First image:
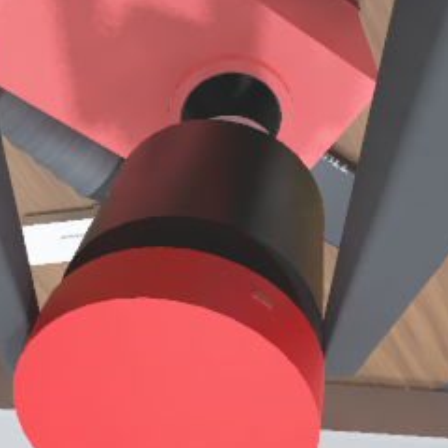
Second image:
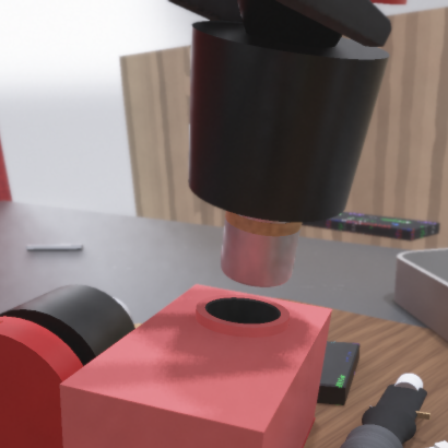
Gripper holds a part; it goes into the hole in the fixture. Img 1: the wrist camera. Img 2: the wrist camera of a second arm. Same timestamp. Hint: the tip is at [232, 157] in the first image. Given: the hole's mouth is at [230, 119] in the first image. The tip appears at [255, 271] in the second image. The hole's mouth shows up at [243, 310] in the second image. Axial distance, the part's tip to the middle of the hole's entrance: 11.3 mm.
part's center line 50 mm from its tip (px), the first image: [193, 307]
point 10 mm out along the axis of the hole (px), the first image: [232, 143]
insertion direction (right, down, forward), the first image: [0.00, -0.66, 0.75]
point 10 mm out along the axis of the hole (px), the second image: [246, 275]
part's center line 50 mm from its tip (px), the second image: [286, 67]
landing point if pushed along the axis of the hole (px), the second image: [251, 310]
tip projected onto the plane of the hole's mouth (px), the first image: [230, 130]

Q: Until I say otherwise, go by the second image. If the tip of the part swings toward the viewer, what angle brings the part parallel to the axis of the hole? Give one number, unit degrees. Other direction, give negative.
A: 9

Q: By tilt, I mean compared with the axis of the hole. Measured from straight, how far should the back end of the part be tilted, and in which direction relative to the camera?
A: 9°, away from the camera

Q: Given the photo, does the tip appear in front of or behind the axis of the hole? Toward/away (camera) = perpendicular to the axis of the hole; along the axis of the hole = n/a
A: behind

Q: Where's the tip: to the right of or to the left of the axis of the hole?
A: right

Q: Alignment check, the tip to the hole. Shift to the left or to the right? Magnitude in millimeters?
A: left, 2.4 mm

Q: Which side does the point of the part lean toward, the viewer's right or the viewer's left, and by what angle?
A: The viewer's left, 3°

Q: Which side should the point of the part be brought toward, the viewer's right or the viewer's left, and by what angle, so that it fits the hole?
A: The viewer's right, 3°

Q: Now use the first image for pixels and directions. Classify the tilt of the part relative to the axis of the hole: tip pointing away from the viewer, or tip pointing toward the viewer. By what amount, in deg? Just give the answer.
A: away, 2 degrees

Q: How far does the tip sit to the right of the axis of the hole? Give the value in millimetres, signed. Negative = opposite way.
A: -0.4
